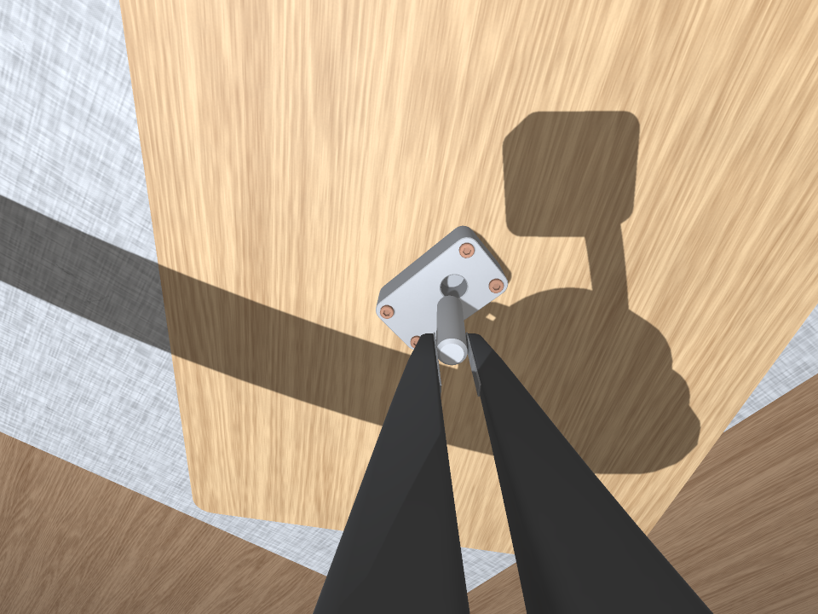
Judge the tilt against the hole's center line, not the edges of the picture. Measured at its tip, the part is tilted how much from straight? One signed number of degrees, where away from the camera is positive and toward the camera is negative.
+2°

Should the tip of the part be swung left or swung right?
It should be swung left.

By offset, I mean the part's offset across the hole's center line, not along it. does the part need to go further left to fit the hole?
no

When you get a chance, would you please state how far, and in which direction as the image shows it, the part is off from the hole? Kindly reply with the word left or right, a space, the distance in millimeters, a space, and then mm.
left 3.3 mm

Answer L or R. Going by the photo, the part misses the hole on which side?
L

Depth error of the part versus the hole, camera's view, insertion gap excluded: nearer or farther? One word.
farther
